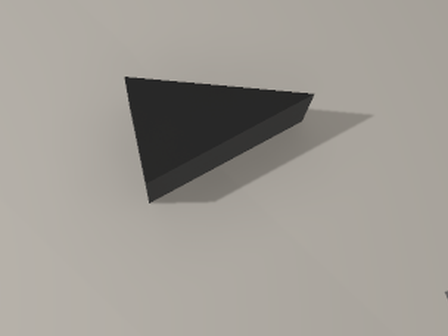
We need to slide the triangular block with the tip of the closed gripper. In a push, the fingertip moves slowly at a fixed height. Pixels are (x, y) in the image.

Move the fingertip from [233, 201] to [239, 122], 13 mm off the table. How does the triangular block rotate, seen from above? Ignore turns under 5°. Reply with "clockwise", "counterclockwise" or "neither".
counterclockwise
